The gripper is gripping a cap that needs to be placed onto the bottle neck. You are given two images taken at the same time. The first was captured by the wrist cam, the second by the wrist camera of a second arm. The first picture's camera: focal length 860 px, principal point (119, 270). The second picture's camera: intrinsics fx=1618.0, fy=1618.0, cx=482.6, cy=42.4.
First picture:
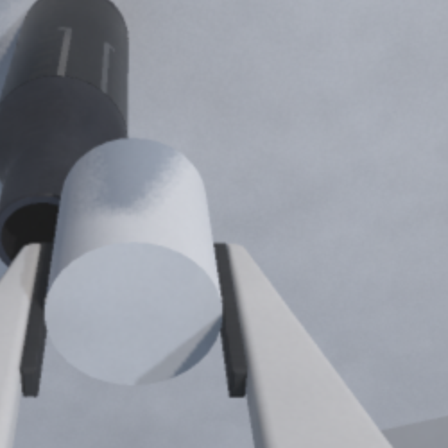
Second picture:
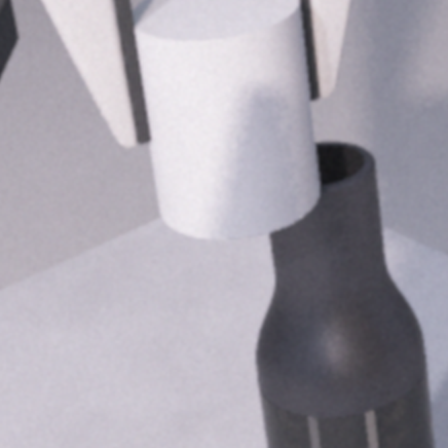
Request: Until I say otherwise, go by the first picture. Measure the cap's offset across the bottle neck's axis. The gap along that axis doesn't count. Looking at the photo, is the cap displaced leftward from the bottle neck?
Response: No
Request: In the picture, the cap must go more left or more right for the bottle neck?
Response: More left
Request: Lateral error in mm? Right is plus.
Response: 14 mm
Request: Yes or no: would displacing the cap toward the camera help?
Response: No
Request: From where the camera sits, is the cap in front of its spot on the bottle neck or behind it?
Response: in front
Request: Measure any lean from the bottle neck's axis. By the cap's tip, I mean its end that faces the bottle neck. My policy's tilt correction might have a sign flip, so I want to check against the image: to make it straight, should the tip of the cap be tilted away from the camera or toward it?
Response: The tip should be tilted toward the camera.
